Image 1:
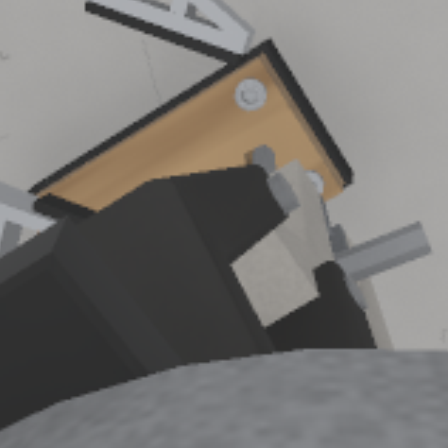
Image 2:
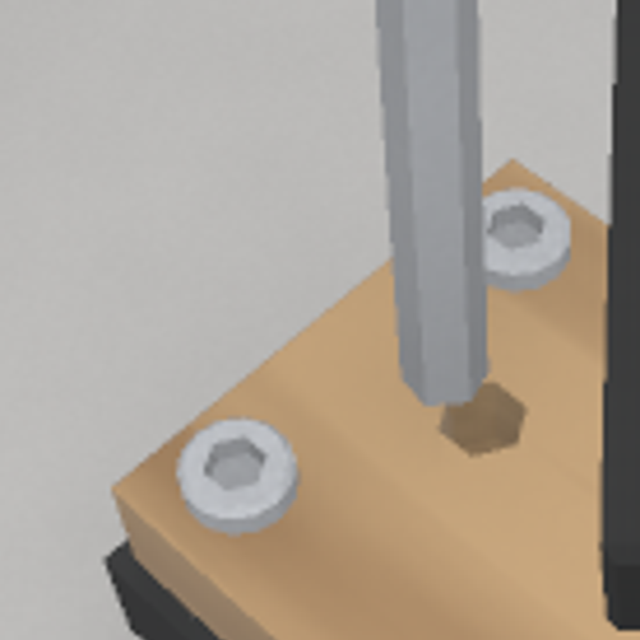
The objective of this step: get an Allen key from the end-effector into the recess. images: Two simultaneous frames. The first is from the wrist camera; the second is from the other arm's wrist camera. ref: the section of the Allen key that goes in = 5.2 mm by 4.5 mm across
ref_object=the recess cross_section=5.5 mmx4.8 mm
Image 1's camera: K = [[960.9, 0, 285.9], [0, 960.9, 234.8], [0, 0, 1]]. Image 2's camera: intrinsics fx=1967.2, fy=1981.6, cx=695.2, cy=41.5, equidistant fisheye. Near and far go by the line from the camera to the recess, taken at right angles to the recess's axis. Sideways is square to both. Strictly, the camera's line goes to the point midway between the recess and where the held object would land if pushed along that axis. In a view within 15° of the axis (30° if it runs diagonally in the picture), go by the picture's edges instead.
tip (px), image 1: [263, 155]
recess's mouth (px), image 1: [255, 160]
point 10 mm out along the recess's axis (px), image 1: [249, 172]
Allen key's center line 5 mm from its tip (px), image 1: [263, 162]
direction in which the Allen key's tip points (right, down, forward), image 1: [-0.05, -0.38, 0.92]
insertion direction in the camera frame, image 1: [0.09, -0.34, 0.94]
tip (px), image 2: [445, 380]
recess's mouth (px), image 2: [482, 418]
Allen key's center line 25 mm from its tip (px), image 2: [428, 34]
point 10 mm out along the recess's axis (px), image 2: [476, 316]
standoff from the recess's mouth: 1.9 mm
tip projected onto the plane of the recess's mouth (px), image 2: [446, 398]
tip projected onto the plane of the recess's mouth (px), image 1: [264, 152]
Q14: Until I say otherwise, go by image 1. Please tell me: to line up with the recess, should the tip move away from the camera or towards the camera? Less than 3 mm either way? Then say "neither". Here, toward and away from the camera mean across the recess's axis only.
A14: neither
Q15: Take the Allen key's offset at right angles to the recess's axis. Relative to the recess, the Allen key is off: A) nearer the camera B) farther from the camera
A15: A
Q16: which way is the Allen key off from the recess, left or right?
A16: right
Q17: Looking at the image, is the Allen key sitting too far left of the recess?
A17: No
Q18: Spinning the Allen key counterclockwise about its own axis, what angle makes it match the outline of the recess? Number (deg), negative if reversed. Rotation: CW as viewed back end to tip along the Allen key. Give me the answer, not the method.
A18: 10.4
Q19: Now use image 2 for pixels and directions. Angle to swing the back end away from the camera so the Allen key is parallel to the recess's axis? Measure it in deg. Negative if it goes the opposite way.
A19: -8.5
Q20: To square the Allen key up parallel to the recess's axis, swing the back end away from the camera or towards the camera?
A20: towards
